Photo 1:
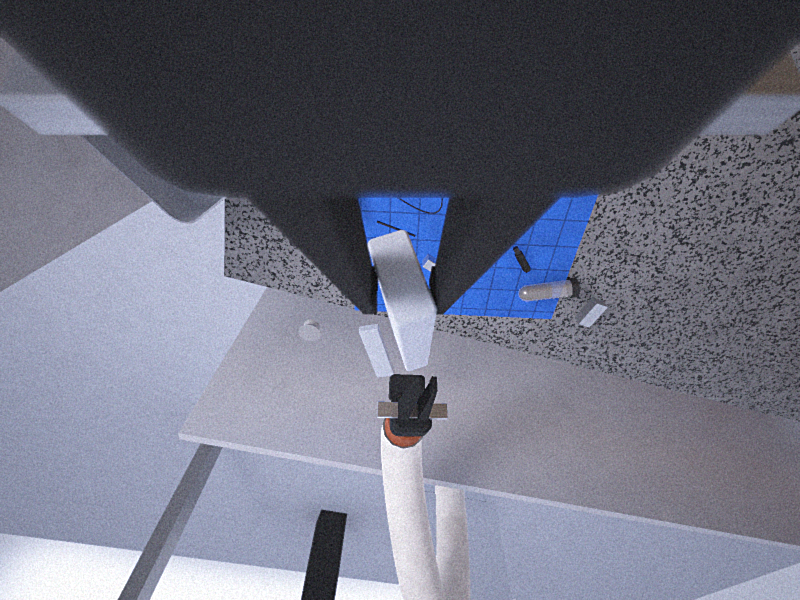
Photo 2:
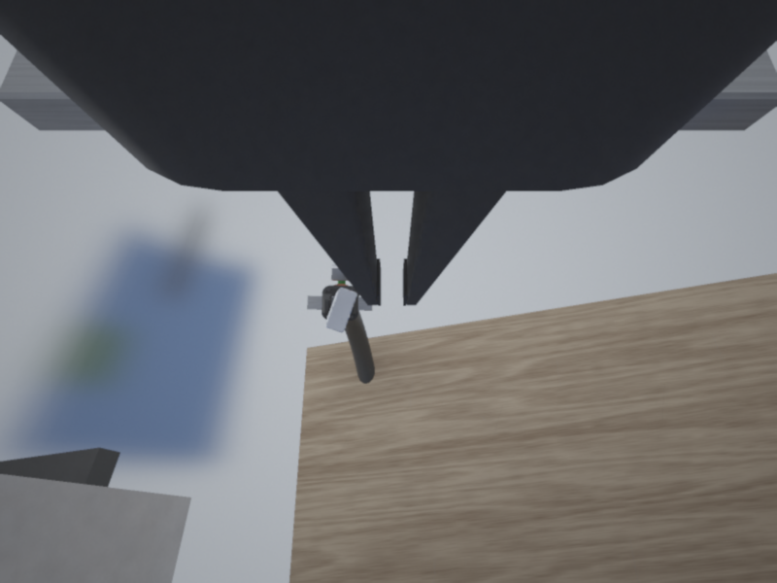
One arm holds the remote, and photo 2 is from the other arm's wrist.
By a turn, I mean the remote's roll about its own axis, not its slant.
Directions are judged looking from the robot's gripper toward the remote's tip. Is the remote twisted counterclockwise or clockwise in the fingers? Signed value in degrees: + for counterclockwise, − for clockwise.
18

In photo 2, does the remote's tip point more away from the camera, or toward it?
toward

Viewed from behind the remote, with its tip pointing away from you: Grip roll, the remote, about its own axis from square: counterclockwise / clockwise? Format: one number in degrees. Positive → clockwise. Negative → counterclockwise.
-18

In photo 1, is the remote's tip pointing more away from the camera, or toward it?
away

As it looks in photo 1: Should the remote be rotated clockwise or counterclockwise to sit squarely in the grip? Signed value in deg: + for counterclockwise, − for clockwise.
-18

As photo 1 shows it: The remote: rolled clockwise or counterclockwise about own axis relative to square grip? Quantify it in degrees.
18 deg counterclockwise
